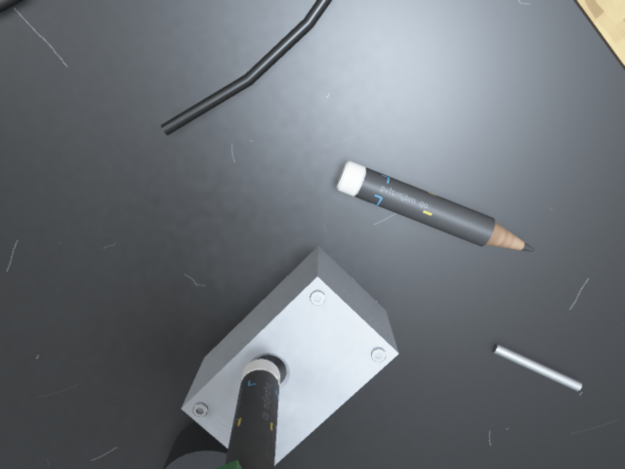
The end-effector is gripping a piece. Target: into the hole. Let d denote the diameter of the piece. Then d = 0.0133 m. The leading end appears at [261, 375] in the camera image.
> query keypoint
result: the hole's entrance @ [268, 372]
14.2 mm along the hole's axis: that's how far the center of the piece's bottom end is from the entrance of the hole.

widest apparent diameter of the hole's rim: 36 px
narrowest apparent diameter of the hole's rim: 33 px
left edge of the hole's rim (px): [250, 369]
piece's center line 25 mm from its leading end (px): [256, 413]
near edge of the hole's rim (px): [271, 356]
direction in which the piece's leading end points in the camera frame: [-0.03, -0.24, 0.97]
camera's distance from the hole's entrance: 22.5 cm
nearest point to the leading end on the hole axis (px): [264, 391]
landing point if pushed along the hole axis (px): [265, 357]
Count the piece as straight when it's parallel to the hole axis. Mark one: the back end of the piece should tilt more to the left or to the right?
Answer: left
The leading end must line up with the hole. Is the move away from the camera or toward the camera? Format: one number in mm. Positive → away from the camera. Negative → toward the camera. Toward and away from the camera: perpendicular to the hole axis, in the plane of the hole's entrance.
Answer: 6.1
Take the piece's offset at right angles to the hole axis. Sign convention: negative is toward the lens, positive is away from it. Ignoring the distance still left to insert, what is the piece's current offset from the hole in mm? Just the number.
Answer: -6.1
